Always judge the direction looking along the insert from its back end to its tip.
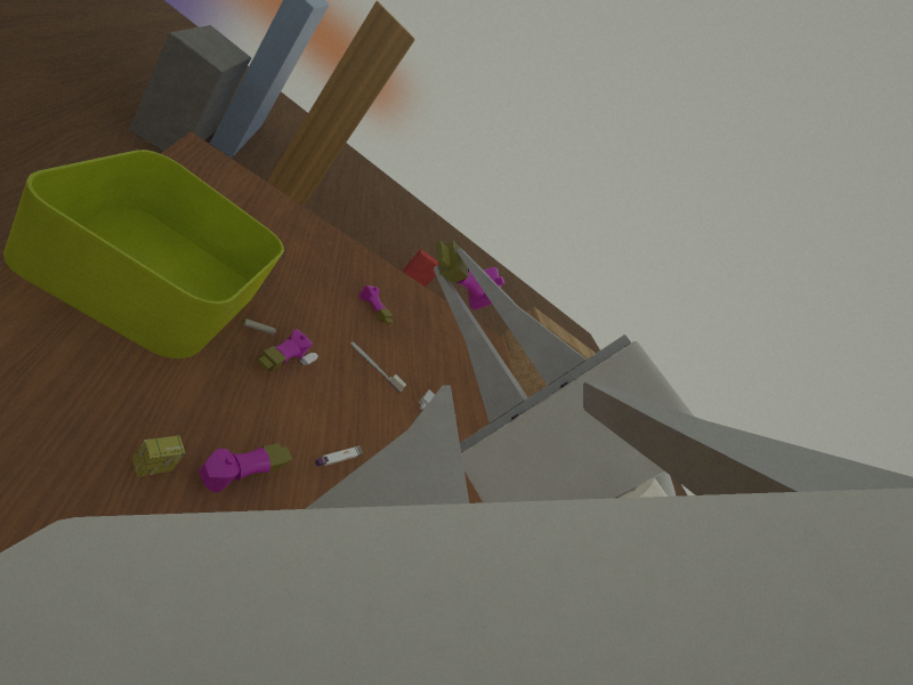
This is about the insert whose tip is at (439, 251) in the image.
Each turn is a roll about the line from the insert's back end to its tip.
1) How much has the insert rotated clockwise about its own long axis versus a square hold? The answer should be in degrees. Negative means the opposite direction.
-20
